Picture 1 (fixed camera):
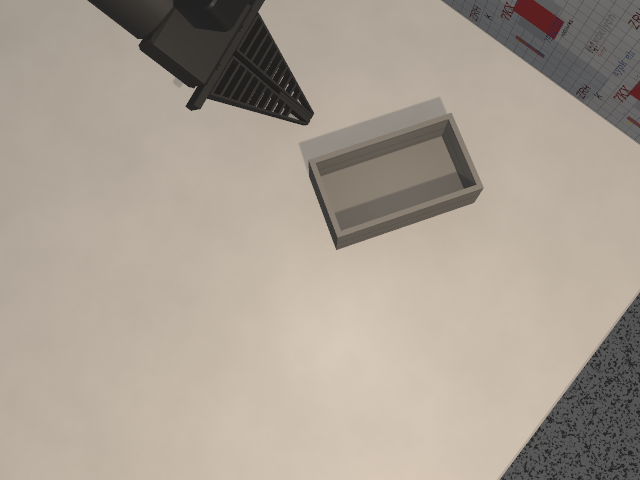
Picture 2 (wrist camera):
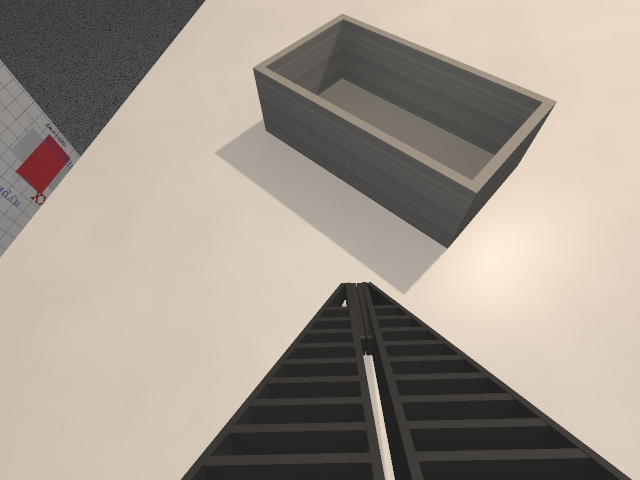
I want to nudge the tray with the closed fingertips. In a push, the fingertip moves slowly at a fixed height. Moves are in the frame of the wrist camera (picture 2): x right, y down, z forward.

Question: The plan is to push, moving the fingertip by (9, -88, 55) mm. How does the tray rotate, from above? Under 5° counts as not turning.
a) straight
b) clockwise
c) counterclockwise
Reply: b

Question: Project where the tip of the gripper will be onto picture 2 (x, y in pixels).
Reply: (362, 110)

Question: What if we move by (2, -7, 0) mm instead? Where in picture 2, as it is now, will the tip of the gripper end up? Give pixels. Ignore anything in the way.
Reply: (362, 273)

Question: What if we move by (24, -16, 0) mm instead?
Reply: (420, 247)
